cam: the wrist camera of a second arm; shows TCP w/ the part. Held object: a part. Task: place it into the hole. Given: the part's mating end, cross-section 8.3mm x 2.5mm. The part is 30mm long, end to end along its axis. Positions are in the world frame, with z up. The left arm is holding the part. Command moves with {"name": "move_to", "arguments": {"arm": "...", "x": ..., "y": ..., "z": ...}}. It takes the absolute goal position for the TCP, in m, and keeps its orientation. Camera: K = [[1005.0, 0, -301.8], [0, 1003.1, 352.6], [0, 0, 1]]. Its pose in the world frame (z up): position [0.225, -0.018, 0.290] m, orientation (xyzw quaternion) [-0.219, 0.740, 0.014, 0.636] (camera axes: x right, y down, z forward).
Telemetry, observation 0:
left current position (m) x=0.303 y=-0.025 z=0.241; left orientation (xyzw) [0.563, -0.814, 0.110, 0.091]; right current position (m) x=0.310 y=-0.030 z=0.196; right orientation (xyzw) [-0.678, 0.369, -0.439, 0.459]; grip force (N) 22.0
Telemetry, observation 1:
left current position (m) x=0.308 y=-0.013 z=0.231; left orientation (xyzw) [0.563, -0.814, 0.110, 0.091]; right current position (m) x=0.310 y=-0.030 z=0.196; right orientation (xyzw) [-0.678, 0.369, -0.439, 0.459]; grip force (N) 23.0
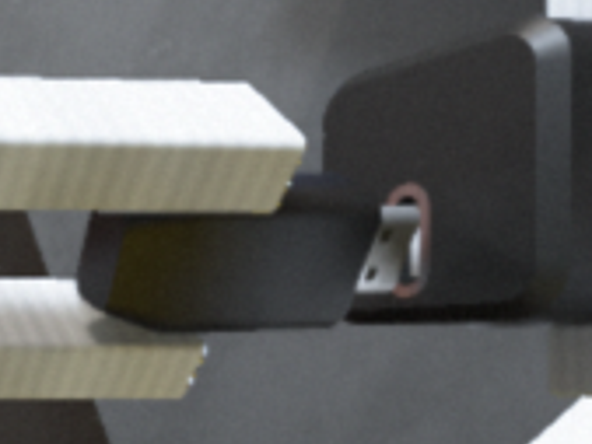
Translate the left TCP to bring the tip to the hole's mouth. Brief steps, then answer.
Now at x=0.308 y=-0.013 z=0.231
Move by x=0.001 y=-0.001 z=-0.001
x: 0.308 + 0.001 = 0.309
y: -0.013 - 0.001 = -0.014
z: 0.231 - 0.001 = 0.230
So: {"name": "move_to", "arguments": {"arm": "left", "x": 0.309, "y": -0.014, "z": 0.230}}

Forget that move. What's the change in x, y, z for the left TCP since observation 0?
x=0.005 y=0.012 z=-0.010

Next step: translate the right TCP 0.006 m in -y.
{"name": "move_to", "arguments": {"arm": "right", "x": 0.310, "y": -0.036, "z": 0.196}}
